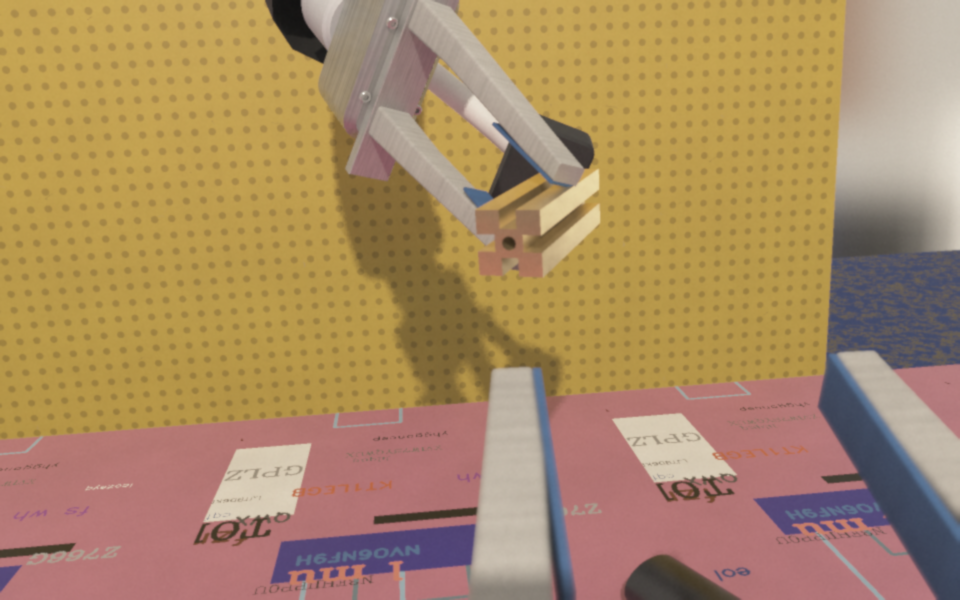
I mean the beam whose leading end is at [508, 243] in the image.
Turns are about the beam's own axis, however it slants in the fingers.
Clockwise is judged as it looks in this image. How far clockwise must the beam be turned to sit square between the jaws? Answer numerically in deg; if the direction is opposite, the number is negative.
29

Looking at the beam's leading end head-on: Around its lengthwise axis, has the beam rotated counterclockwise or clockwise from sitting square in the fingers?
Counterclockwise

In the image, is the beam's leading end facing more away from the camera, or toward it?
Toward

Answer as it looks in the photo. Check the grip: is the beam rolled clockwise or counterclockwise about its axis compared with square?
Counterclockwise
